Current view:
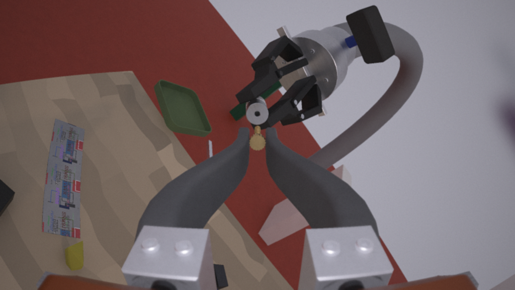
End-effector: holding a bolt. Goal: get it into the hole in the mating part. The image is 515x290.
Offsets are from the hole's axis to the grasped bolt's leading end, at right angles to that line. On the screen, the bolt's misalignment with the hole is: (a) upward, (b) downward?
(b) downward
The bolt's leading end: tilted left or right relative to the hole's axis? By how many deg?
right, 2°
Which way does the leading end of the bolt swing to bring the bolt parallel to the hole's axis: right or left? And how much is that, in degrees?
left, 2°
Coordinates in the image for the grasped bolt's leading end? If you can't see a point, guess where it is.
[257, 128]
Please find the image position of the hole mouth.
[257, 114]
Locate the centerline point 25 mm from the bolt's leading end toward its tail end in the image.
[257, 141]
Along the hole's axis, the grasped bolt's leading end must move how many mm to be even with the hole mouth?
Can't tell exactly from nearly end-on: about 29 to 52 mm. A side view would help.
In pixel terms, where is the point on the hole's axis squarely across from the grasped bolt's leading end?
[259, 126]
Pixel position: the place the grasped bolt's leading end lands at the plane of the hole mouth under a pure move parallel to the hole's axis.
[255, 115]
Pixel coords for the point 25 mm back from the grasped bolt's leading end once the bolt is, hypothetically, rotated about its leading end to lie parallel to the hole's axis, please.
[259, 140]
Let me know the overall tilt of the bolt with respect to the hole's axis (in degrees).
2°
